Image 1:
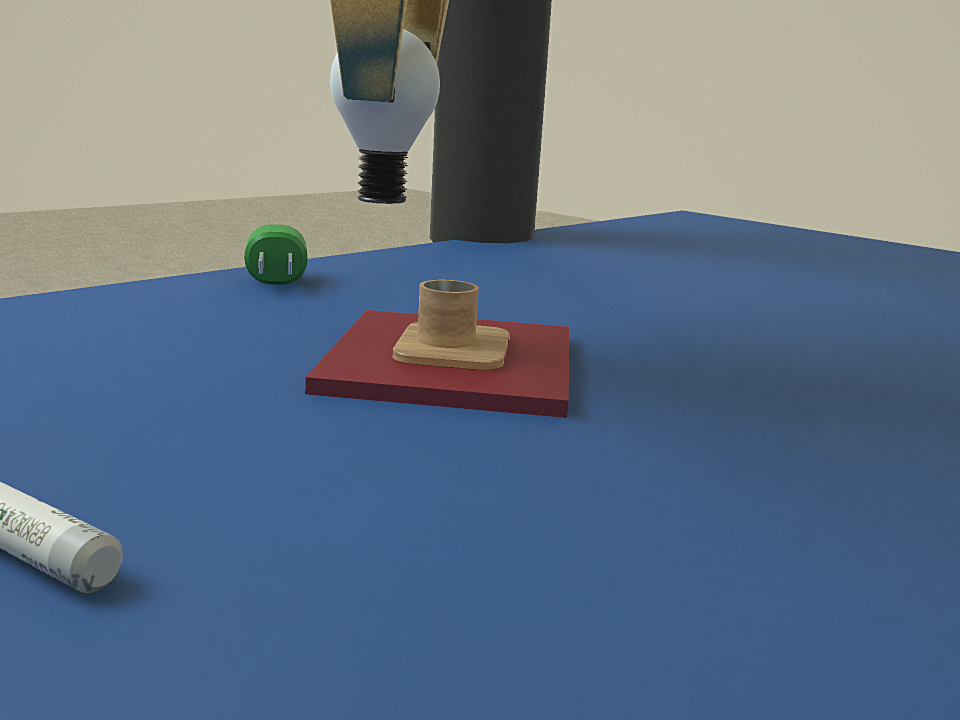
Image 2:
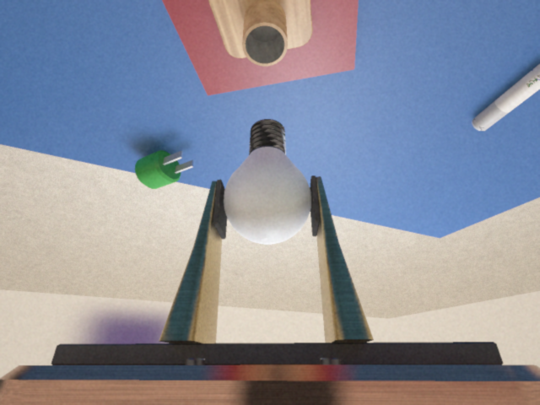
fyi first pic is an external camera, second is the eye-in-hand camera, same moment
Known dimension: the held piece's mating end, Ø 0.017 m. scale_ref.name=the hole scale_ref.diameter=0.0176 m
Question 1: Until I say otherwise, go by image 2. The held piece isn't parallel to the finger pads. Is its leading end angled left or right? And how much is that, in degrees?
0°
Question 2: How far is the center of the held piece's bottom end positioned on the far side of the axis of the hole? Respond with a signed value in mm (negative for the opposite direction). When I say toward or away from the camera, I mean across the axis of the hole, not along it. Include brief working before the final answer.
Image 2: leading end at [267, 130], hole at [265, 45]
Image 1: leading end at [381, 200], hole at [449, 286]
Let g be the gap along the axis, d the offset away from image 2's camera, and s the offset to the right in image 2
s ≈ 1.3 mm
In image 2 it looks 35.6 mm out along the axis: 0.53 g + 0.85 d - 0.01 s = 35.6
In image 1 it looks 27.6 mm out along the axis: 0.98 g + 0.07 d - 0.2 s = 27.6
Solving: g = 26.6 mm, d = 25.3 mm
Final answer: 25.3
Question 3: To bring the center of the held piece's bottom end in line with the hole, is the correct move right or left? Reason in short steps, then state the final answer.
Leading end at [267, 130], hole at [265, 45]
Gap along the axis ≈ 26.7 mm
Pushed straight in, it lands at [267, 92]
Its miss has a component of 2.6 px right
Scale that way ≈ 2.07 px/mm
Offset = 2.6 / 2.07 = 1.3 mm
Final answer: Left
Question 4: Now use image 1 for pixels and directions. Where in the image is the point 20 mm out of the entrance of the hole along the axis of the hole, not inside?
[452, 227]
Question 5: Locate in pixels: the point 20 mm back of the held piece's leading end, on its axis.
[383, 140]
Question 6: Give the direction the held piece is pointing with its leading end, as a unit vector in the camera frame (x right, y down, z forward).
[-0.06, 0.95, 0.29]
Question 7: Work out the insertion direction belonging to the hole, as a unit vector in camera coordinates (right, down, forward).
[-0.06, 0.95, 0.29]
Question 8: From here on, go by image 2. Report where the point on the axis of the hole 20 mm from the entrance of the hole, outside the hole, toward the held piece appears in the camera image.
[264, 75]
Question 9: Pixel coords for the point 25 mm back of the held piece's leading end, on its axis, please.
[267, 174]
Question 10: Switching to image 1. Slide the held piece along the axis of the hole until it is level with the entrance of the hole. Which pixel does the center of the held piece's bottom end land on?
[379, 277]
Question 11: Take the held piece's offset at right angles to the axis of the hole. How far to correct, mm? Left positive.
-24.0 mm
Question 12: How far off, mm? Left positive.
24.0 mm
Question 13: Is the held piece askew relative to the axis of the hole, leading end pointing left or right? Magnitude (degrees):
0°
